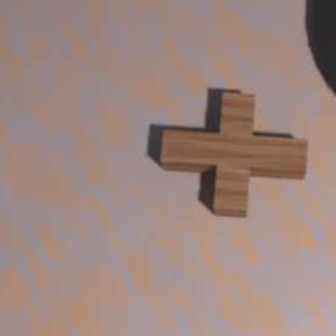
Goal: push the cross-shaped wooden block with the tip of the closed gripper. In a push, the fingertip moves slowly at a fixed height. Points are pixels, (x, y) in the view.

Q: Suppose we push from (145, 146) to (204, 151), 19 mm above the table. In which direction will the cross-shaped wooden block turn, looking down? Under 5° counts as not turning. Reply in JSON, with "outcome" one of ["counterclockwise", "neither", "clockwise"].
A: {"outcome": "neither"}
